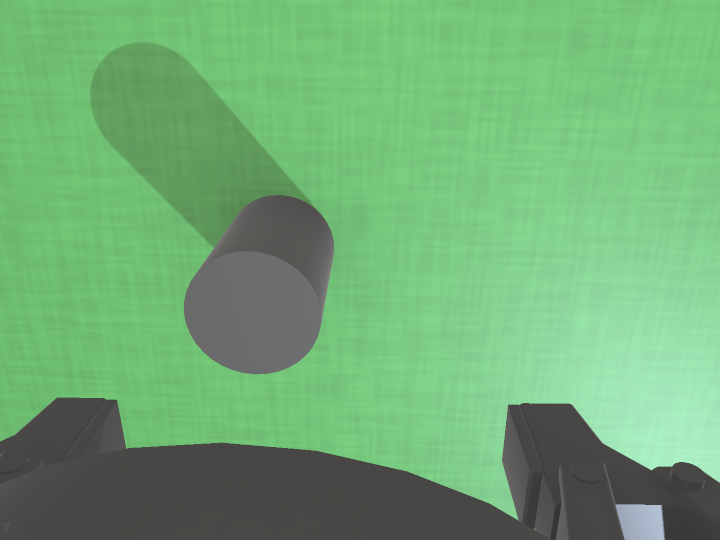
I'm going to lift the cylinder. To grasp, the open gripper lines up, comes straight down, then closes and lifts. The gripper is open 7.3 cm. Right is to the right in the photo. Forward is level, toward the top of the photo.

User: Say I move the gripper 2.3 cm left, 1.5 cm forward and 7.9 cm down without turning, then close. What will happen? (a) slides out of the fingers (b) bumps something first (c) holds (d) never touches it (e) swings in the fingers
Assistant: a
